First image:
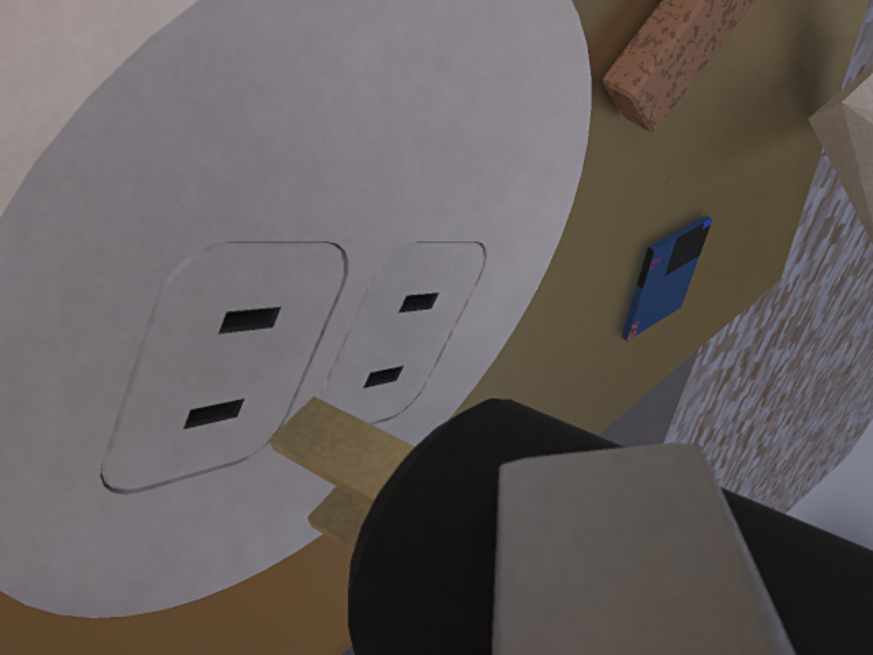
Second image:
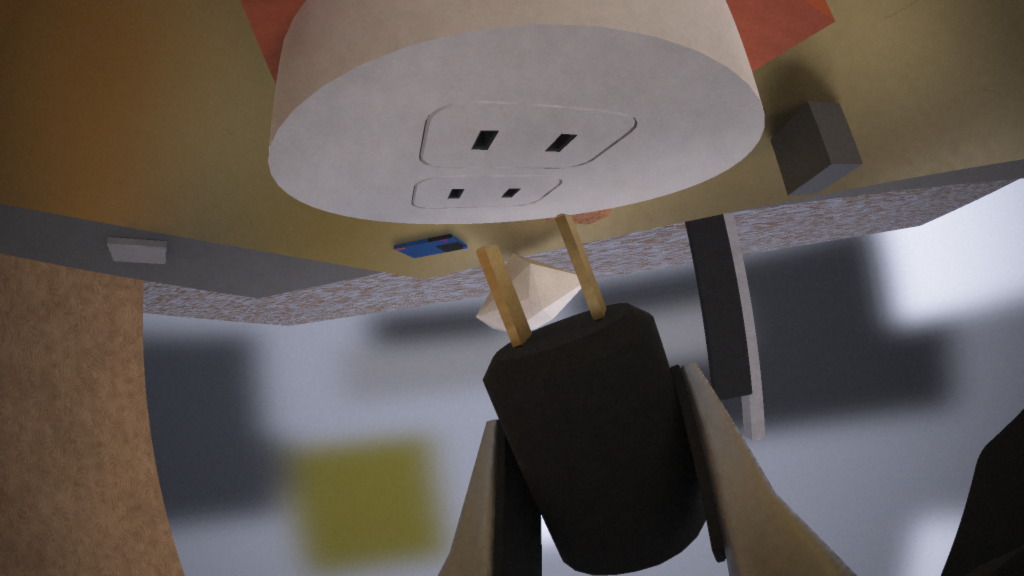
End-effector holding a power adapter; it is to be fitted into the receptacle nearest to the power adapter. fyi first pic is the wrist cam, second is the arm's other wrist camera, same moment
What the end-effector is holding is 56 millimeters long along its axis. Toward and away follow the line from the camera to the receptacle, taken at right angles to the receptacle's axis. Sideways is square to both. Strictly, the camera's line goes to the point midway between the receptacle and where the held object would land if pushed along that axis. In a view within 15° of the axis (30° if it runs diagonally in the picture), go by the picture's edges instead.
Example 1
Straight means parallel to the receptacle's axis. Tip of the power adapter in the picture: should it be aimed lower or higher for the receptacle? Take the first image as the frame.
higher

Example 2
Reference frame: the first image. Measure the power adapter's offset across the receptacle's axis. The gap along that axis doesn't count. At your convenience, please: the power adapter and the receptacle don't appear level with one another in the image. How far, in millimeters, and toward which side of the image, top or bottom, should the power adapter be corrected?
Toward the top, 1 mm

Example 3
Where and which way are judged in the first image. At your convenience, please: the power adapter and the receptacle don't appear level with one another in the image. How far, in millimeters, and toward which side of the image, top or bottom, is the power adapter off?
Toward the bottom, 1 mm

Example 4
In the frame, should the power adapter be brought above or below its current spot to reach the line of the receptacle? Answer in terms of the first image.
Above

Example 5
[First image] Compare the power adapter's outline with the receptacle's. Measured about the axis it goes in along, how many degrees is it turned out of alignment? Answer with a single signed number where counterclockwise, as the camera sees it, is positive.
+34.8 degrees

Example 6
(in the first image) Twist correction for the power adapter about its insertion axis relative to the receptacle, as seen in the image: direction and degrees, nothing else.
clockwise 34.8°

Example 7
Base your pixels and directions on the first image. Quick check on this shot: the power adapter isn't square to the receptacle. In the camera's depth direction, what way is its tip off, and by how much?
Away from the camera, 11.4°

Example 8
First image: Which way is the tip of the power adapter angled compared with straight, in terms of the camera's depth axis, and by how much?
Away from the camera, 11.4°
